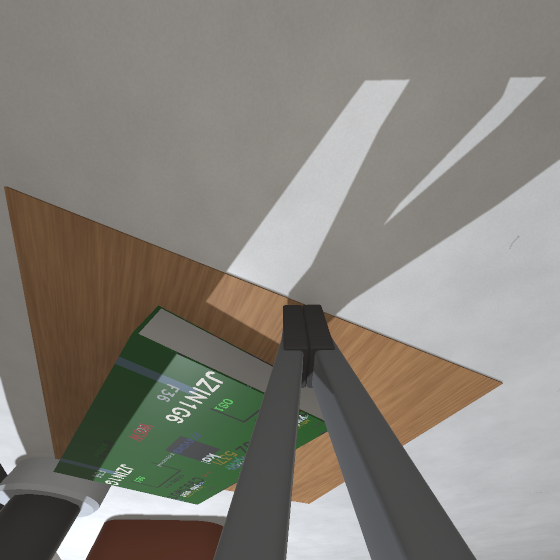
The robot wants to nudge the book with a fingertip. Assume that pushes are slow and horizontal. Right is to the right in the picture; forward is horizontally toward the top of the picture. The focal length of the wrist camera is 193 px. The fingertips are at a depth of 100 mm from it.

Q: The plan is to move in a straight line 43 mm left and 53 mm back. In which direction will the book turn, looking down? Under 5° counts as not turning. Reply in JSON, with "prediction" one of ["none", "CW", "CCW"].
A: {"prediction": "none"}

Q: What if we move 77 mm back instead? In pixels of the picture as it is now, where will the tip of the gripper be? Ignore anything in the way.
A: (295, 408)
